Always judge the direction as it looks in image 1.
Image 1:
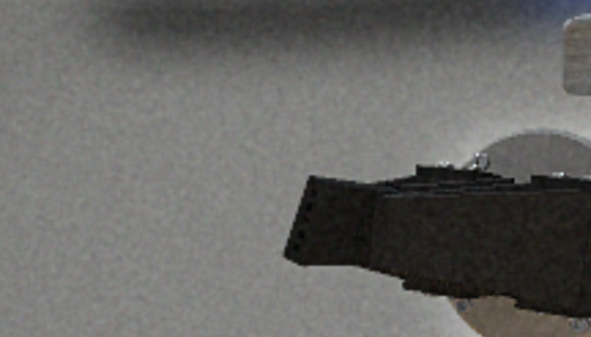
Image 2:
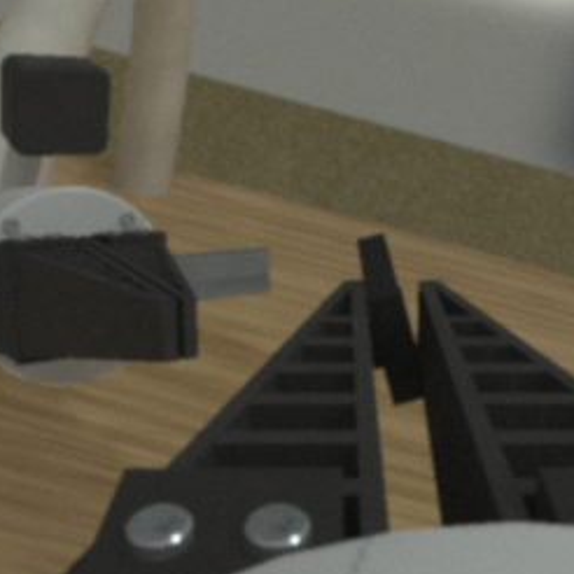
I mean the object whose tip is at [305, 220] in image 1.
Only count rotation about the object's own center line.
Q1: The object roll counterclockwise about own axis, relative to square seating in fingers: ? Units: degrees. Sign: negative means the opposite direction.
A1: -15
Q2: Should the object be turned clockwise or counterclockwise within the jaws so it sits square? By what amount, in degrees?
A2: 15° counterclockwise
